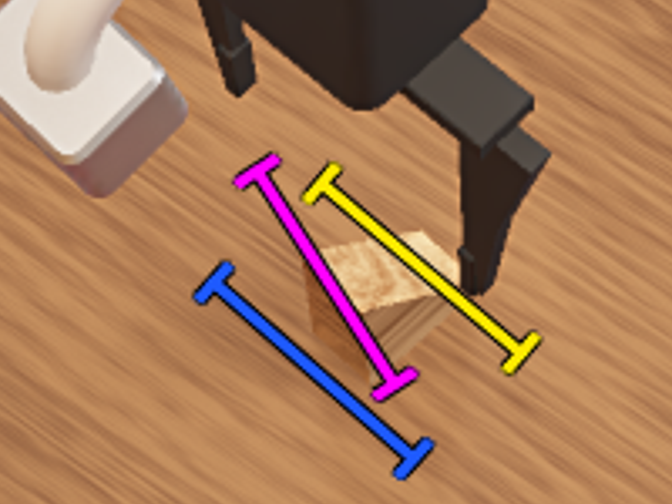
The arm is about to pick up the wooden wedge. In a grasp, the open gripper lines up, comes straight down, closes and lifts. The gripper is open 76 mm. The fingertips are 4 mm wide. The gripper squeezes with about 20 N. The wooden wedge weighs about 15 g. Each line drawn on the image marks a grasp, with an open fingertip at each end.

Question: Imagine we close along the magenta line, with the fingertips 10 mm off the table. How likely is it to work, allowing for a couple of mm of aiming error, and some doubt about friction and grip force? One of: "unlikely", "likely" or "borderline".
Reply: likely
